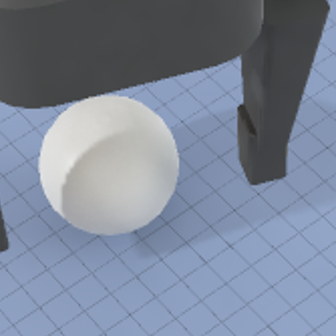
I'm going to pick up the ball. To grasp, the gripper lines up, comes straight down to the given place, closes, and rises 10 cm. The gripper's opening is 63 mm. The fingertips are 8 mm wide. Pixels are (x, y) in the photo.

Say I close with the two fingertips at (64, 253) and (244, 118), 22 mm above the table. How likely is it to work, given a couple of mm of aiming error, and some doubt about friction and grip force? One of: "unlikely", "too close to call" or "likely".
too close to call
